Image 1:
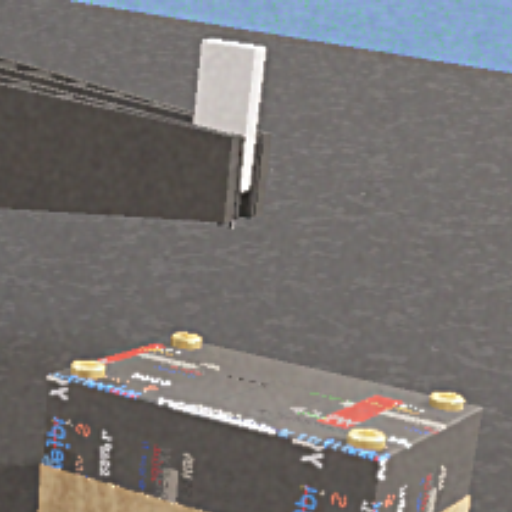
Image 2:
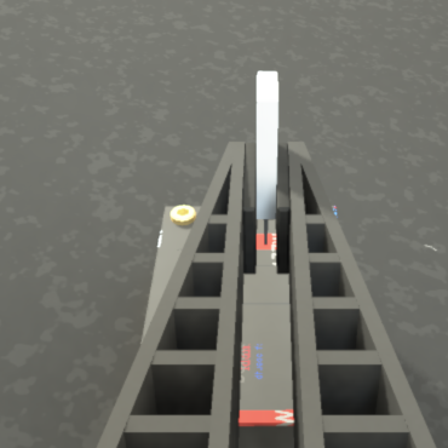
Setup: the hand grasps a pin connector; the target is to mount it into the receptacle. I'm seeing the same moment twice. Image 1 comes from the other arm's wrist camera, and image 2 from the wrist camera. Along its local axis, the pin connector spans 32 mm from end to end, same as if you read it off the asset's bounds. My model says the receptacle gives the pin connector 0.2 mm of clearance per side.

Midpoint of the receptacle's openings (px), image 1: [245, 380]
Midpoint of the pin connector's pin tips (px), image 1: [213, 223]
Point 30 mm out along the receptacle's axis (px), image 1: [261, 226]
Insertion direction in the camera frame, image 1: [-0.08, 0.92, 0.38]
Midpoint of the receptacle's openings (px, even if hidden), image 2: [234, 316]
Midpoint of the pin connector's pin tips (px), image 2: [265, 231]
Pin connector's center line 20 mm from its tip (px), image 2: [266, 144]
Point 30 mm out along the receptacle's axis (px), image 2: [231, 212]
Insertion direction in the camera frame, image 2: [0.00, 0.82, 0.57]
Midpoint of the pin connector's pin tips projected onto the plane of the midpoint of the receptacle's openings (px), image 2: [265, 337]
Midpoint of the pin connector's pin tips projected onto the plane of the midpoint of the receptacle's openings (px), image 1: [199, 379]

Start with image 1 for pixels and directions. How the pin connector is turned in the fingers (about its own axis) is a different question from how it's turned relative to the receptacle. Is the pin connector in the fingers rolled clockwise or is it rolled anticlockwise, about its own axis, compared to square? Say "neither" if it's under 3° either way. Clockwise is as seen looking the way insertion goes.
neither

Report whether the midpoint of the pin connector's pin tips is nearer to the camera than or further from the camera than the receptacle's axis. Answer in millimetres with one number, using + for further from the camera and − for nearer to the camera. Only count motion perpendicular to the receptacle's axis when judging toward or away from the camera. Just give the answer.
-3

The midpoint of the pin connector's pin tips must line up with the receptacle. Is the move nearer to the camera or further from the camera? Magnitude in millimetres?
3 mm further

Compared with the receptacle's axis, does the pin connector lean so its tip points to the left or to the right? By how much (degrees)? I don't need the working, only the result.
1.0° left

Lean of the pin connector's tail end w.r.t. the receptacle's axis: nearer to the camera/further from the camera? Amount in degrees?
1.2° nearer

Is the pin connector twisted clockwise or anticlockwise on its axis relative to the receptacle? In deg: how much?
0.3° clockwise

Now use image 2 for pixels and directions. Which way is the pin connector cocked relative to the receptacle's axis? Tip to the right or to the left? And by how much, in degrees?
0.6° left

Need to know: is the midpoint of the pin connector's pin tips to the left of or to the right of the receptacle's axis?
Right

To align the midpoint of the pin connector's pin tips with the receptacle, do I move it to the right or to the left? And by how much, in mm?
7 mm left
